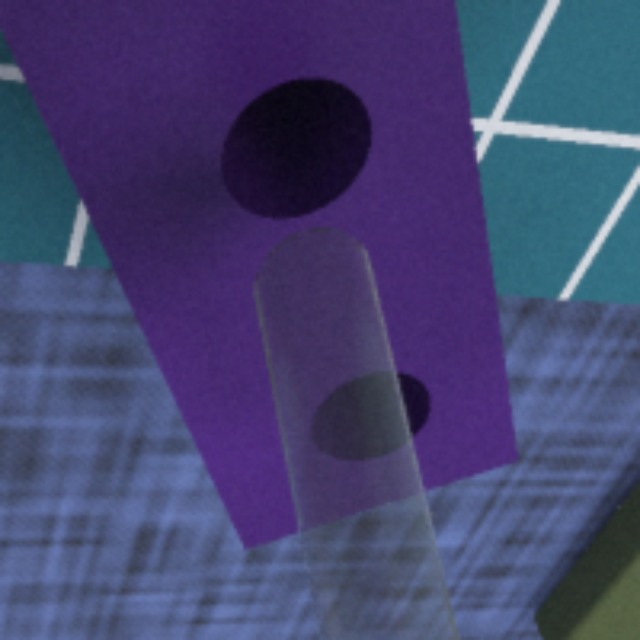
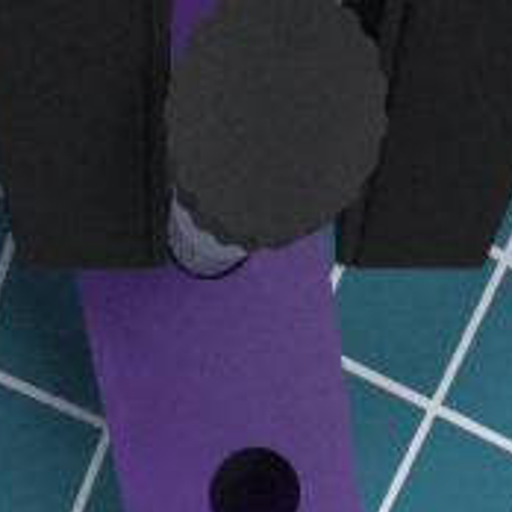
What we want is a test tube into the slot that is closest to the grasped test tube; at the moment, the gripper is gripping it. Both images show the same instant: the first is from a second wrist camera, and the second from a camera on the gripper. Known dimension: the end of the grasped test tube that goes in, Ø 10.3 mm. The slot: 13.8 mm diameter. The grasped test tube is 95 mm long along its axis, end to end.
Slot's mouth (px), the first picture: [295, 152]
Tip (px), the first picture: [310, 273]
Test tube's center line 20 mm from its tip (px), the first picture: [347, 449]
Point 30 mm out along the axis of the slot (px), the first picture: [349, 407]
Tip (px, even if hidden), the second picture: [207, 230]
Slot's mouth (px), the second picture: [210, 224]
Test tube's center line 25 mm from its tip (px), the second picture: [217, 215]
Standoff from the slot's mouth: 13 mm
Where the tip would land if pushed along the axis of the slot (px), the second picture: [204, 236]
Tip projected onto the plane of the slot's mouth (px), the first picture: [288, 168]

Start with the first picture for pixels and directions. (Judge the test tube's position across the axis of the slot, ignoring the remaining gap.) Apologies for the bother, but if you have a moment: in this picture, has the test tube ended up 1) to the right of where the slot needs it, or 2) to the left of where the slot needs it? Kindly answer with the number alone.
2

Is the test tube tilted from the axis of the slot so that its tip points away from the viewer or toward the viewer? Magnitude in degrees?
0°

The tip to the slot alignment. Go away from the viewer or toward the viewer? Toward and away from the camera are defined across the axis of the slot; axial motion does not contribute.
Toward
